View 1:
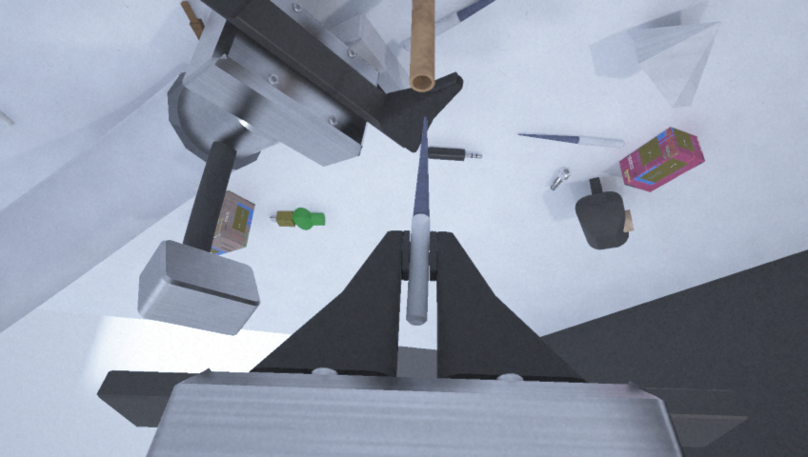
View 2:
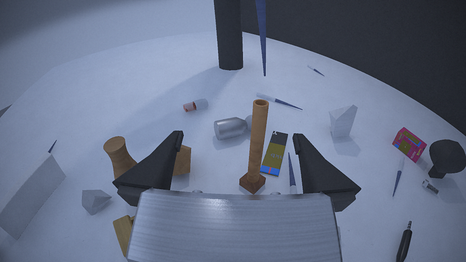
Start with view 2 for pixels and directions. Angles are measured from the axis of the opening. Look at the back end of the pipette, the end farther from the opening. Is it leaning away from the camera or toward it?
Away

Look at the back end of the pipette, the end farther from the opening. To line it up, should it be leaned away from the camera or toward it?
Toward it

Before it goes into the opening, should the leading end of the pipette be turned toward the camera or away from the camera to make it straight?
away

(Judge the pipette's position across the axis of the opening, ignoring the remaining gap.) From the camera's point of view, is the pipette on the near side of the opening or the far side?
The far side.

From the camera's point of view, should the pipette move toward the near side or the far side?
Toward the near side.

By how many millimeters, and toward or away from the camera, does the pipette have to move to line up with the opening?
1.3 mm toward the camera.

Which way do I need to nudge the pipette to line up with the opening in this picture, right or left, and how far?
Left, 0.8 mm

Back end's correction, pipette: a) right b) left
a

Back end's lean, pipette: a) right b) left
b
